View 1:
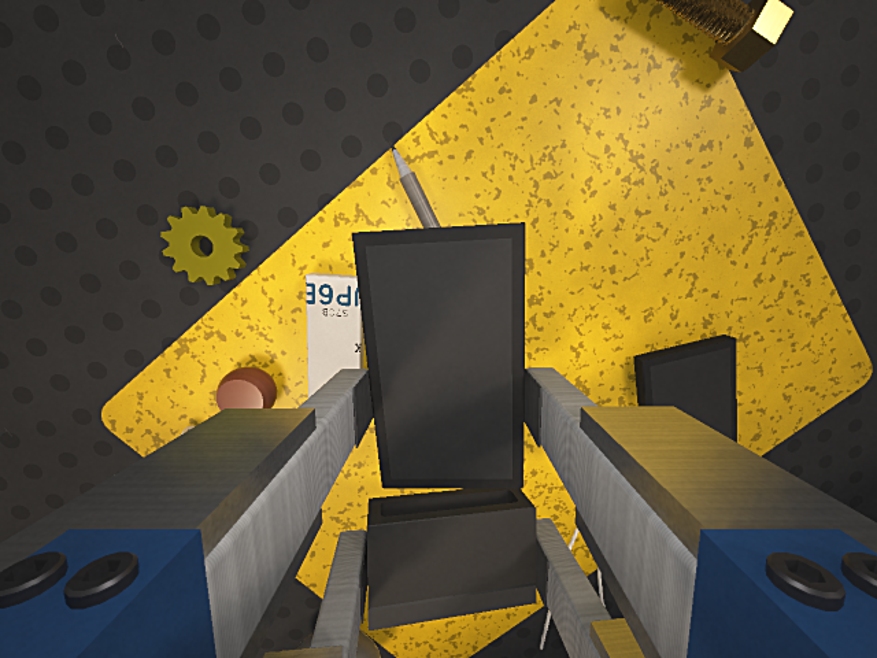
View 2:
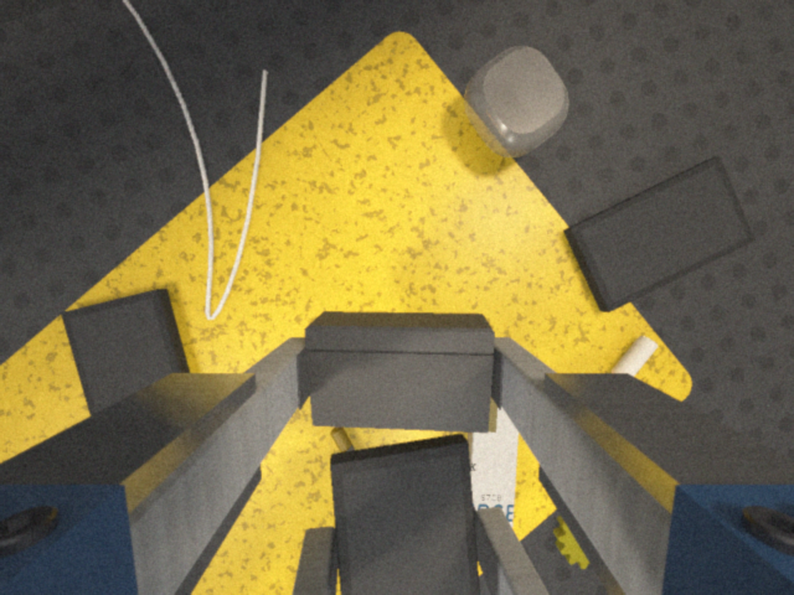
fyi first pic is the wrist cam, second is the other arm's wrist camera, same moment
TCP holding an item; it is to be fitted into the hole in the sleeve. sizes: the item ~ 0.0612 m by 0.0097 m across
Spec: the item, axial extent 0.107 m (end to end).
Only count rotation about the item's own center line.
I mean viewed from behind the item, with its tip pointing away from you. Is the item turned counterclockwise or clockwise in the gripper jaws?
Clockwise
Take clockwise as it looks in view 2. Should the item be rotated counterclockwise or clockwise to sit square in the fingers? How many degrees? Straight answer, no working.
3° clockwise
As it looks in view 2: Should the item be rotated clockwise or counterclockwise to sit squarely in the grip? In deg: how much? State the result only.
3° clockwise
